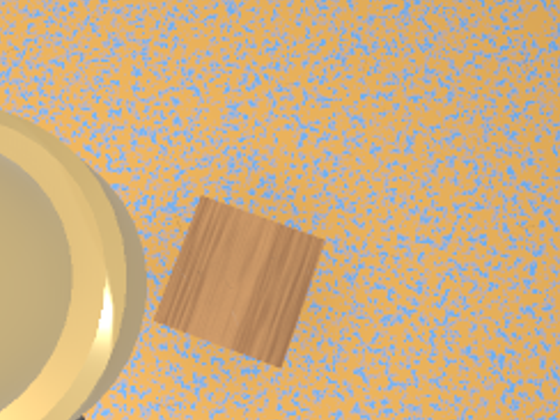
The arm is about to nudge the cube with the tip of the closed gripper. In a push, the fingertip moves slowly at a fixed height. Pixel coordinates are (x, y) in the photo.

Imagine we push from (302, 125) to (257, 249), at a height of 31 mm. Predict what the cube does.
It slides along with almost no turn.
